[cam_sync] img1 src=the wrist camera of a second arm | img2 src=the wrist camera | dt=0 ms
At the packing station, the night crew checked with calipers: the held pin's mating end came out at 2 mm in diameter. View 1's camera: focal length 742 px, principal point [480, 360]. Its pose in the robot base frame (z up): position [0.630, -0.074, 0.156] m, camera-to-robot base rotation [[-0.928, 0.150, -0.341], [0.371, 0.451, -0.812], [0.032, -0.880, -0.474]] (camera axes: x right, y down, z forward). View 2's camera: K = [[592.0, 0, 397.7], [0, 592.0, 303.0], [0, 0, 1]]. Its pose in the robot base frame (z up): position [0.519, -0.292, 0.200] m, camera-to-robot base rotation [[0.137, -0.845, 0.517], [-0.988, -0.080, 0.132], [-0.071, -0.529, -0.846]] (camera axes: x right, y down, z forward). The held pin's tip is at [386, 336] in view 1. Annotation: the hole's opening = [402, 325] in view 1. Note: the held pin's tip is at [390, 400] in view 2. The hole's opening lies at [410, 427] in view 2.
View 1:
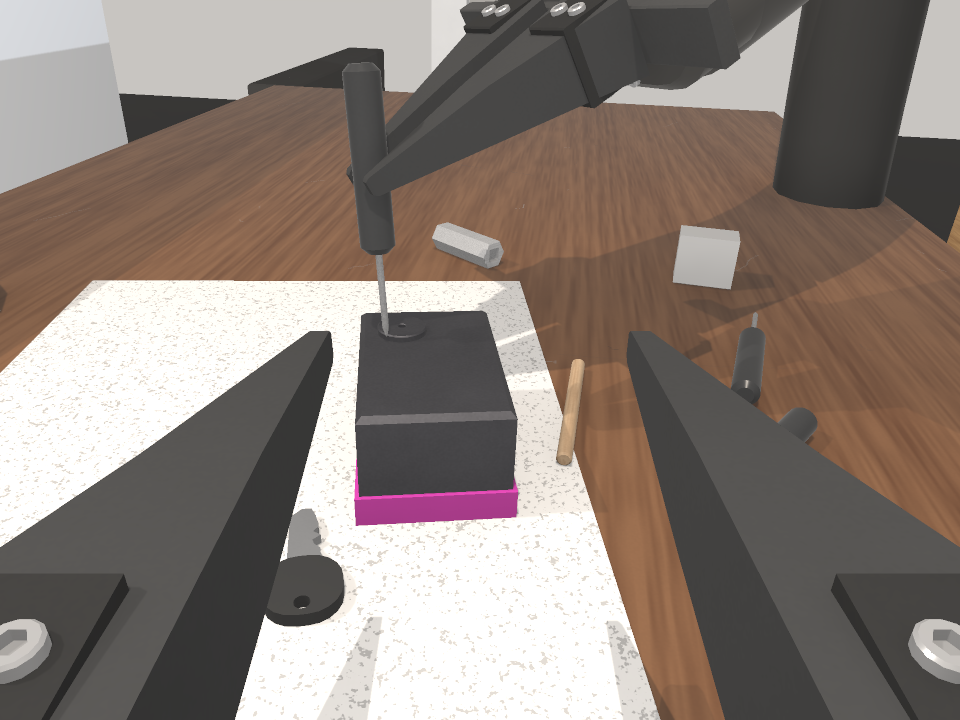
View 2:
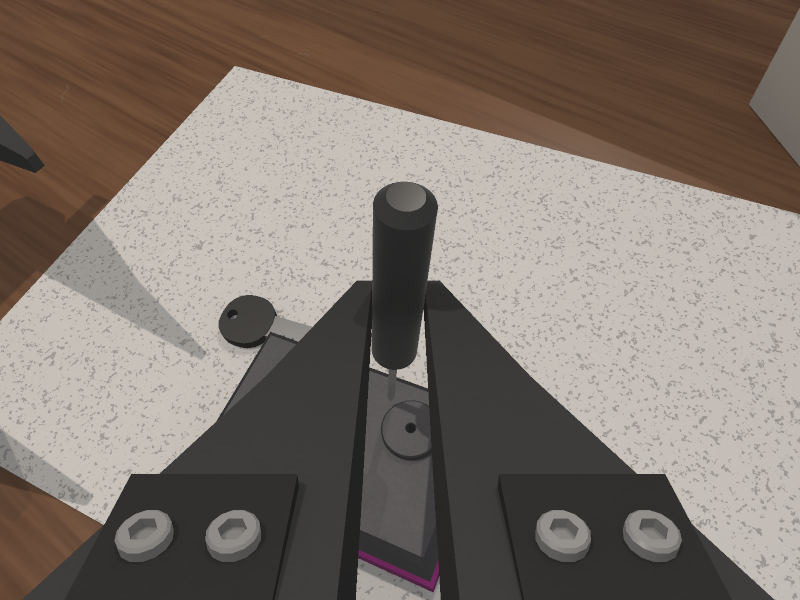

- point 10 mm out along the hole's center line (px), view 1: [401, 296]
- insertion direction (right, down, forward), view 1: [-0.03, 0.88, 0.47]
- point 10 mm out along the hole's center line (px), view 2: [408, 413]
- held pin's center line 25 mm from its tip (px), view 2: [393, 356]
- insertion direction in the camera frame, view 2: [0.07, 0.53, 0.85]
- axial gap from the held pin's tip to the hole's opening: 0.2 mm
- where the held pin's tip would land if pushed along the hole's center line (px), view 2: [390, 401]
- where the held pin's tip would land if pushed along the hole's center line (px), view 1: [386, 336]
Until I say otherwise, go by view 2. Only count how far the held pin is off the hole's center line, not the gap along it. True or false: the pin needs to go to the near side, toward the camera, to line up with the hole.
True
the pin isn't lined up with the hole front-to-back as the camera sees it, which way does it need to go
forward, toward the camera
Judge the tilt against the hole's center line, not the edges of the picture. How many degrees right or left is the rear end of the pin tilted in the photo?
6.5° right.
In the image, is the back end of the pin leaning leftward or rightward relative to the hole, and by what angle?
Rightward, 6.5°
